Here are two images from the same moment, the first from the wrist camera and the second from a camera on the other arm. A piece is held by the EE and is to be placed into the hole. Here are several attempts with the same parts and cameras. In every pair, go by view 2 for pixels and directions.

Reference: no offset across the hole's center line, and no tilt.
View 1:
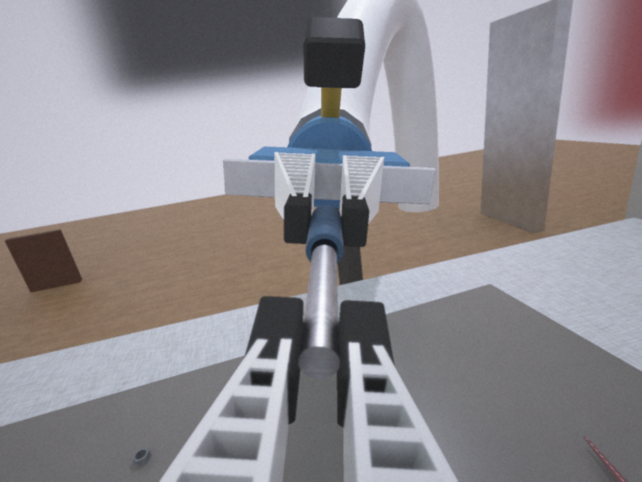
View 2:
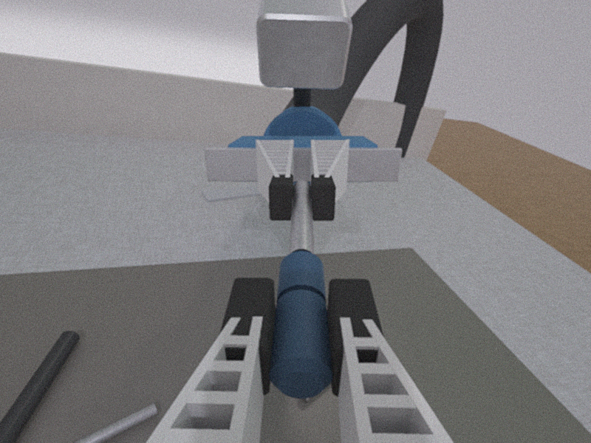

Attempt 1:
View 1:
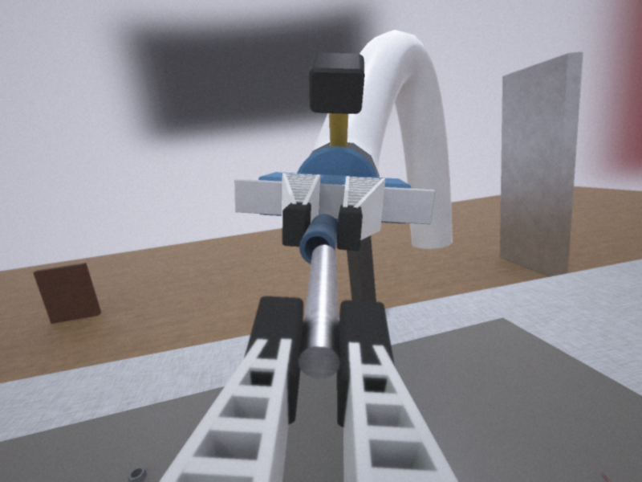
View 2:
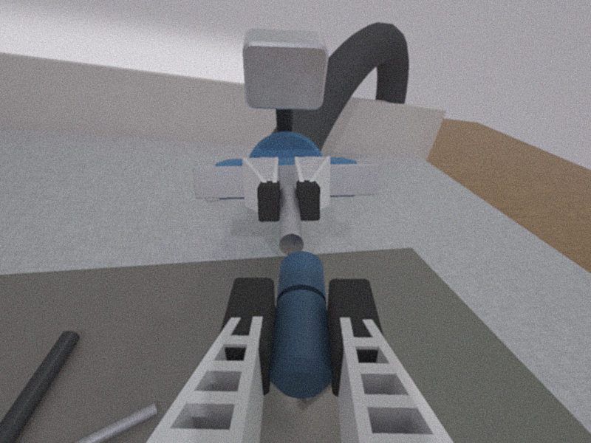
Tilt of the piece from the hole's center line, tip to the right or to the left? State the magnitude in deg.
Right, 3°
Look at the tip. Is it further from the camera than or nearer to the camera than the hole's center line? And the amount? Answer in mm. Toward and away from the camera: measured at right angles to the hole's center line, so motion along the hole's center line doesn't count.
Nearer, 0.6 mm
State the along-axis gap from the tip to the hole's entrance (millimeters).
10.7 mm

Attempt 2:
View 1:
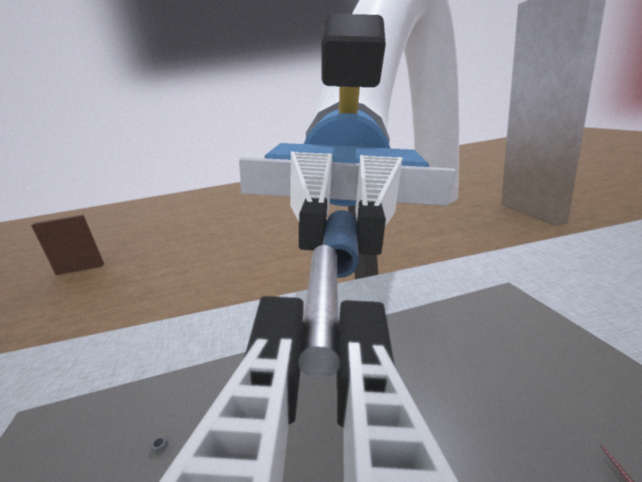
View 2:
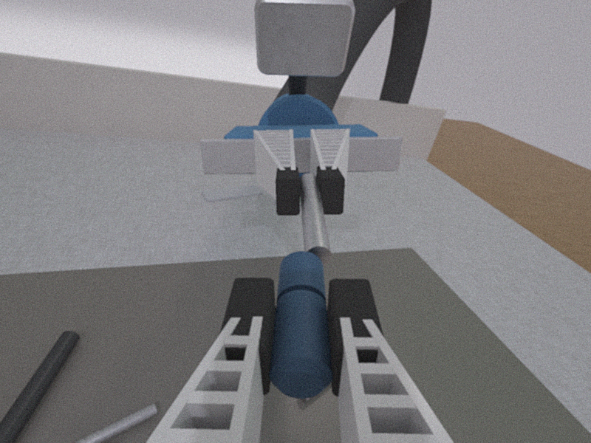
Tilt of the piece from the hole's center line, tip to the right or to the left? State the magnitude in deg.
Right, 3°
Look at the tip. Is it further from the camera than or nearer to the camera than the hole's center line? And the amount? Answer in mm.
Nearer, 2.3 mm
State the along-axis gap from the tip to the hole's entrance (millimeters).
2.0 mm

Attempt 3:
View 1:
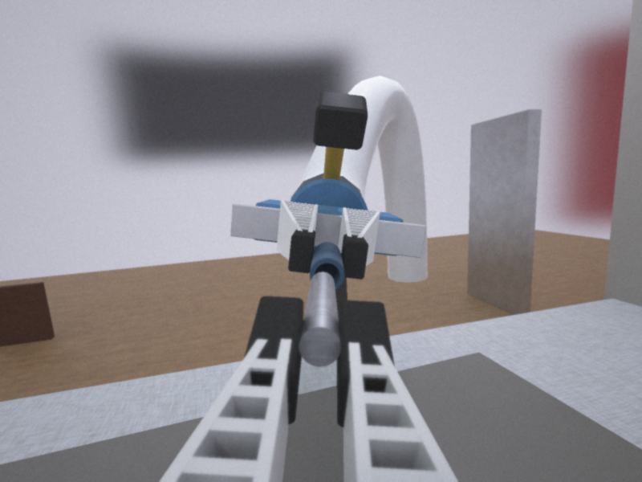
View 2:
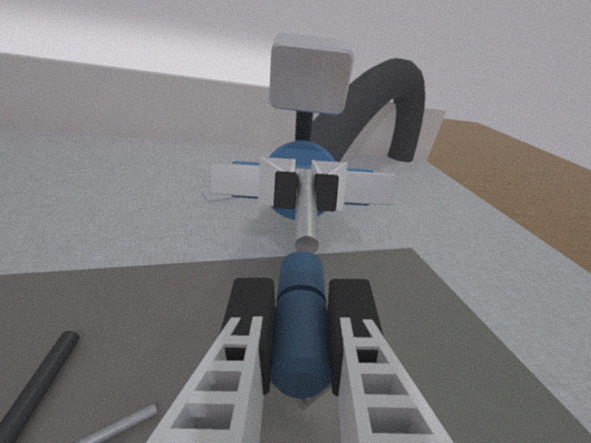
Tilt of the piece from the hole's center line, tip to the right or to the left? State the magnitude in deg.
0°
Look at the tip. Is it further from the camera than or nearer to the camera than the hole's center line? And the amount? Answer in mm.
0.0 mm
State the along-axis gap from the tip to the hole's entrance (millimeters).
11.3 mm

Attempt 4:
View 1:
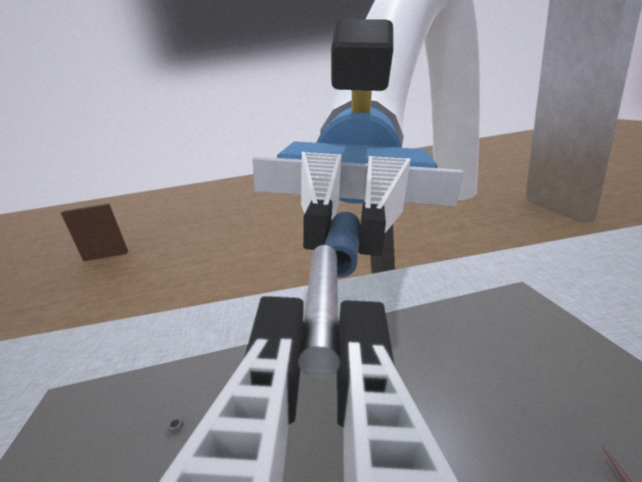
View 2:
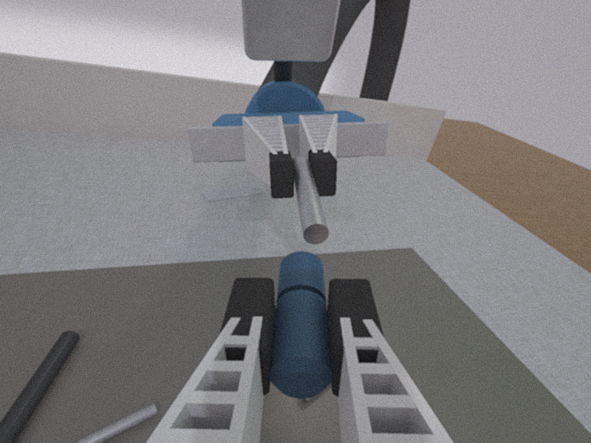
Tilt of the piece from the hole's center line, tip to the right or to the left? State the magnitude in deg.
Right, 6°
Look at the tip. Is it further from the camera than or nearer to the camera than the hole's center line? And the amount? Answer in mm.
Nearer, 6.1 mm
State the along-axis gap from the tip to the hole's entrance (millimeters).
8.5 mm

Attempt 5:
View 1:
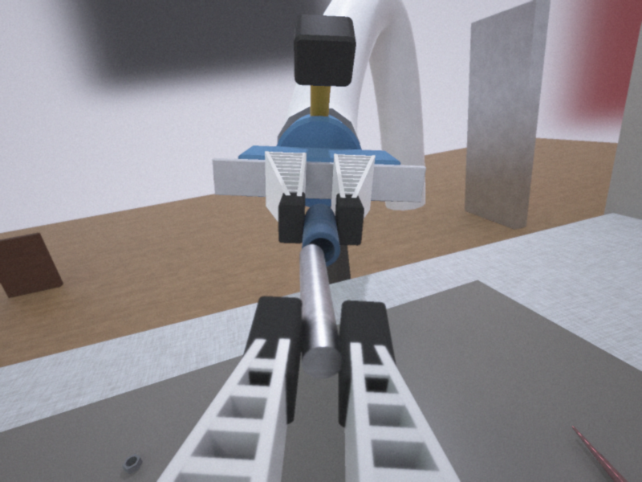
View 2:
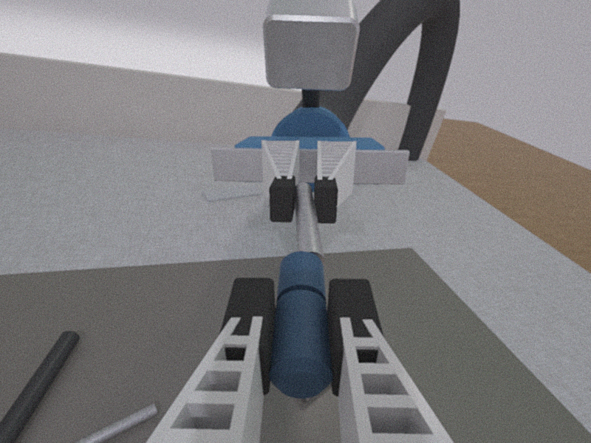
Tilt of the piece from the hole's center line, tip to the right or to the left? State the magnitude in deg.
Right, 3°
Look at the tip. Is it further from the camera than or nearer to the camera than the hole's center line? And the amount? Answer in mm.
Further, 0.6 mm
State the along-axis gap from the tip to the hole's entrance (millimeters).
3.4 mm
